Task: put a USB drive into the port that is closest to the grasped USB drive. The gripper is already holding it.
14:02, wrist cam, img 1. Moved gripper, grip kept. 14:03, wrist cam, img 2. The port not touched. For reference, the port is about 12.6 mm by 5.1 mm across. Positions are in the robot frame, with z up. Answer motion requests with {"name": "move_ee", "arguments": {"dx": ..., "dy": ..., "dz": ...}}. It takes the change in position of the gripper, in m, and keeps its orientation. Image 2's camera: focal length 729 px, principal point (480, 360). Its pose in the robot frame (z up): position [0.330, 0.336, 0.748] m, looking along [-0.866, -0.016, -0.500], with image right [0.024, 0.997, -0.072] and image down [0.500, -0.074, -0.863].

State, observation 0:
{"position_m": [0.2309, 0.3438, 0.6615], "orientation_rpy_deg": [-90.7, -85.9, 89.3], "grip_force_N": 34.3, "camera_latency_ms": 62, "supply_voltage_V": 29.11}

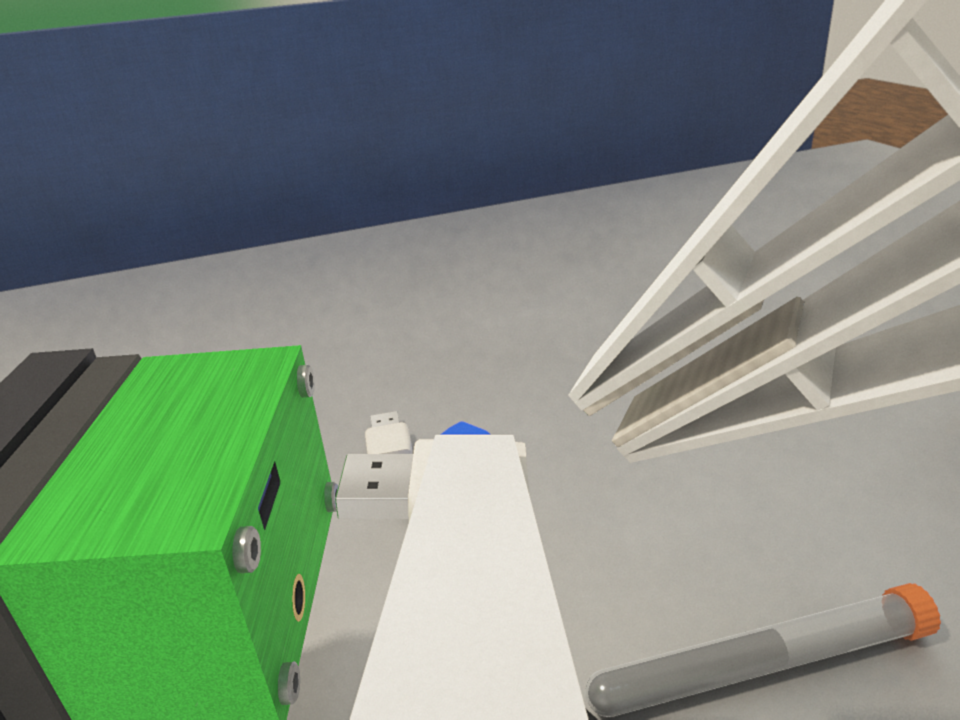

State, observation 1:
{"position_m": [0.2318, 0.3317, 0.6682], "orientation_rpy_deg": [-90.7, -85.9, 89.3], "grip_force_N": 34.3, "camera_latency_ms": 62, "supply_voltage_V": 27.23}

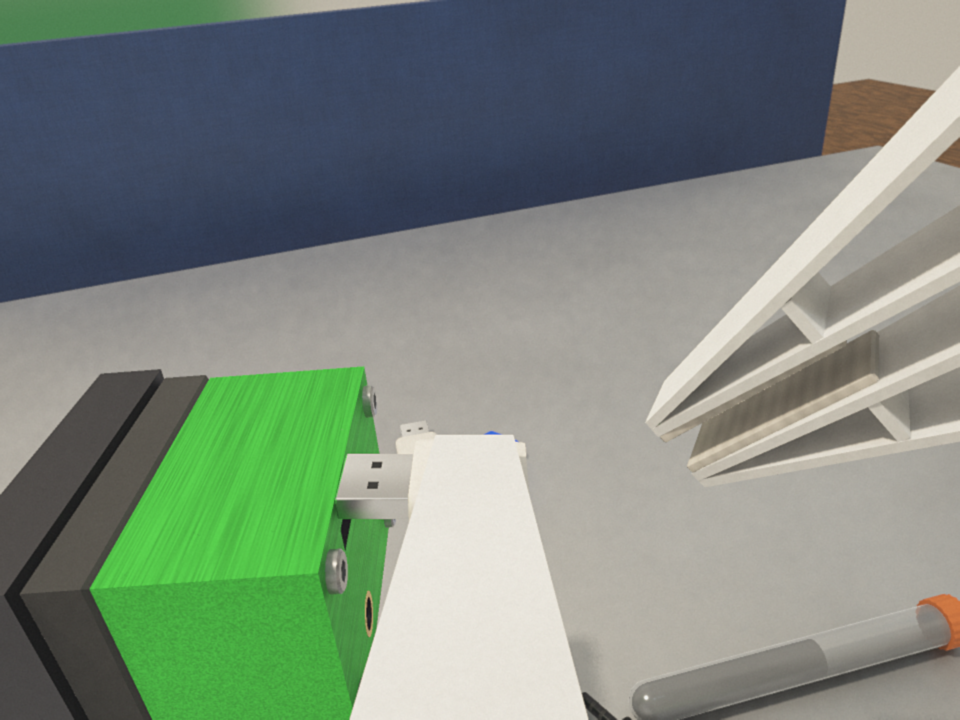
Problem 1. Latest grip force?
34.3 N
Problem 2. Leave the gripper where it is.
{"name": "move_ee", "arguments": {"dx": 0.0000, "dy": 0.0000, "dz": 0.0000}}
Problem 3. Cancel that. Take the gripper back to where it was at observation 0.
{"name": "move_ee", "arguments": {"dx": -0.0009, "dy": 0.0121, "dz": -0.0067}}
